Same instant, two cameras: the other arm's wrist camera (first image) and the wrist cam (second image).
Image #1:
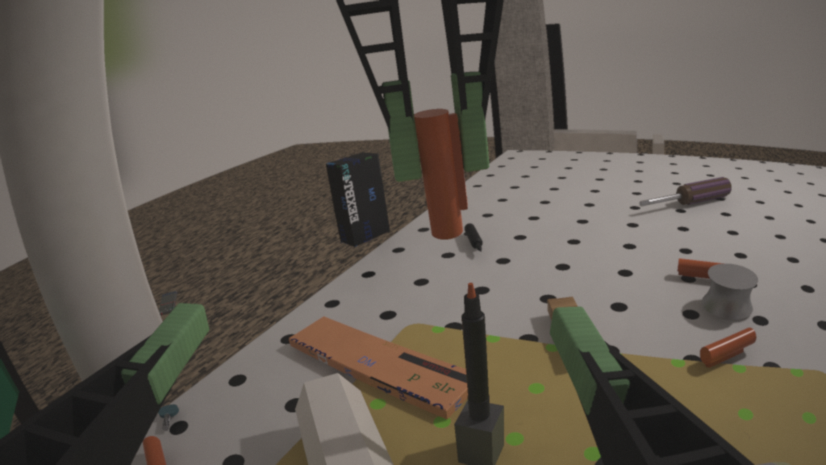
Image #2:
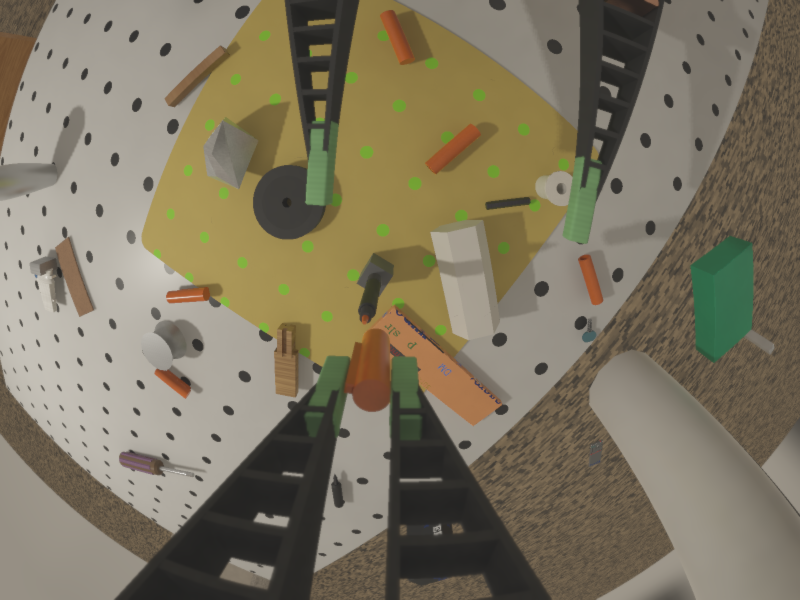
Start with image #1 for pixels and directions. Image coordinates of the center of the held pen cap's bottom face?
(447, 232)

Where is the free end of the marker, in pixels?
(470, 283)

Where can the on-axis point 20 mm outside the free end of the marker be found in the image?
(465, 229)

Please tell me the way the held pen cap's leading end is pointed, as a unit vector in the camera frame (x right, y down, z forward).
[0.15, 0.88, 0.45]

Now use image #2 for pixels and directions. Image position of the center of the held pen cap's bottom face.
(375, 341)

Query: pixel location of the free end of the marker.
(364, 322)

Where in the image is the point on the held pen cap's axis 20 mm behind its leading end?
(374, 364)

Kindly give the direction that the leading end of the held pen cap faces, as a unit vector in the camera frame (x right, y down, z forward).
[-0.04, -0.26, 0.97]

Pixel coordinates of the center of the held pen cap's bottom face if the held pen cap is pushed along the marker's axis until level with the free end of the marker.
(379, 318)

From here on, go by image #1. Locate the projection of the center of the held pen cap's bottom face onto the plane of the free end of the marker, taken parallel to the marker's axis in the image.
(453, 289)

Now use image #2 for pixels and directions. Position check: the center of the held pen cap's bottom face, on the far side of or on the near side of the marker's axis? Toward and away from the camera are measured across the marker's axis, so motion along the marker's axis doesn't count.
near side

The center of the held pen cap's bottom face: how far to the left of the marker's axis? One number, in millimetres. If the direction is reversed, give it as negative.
-5.9

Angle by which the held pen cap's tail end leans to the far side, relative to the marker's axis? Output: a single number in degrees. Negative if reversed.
-6
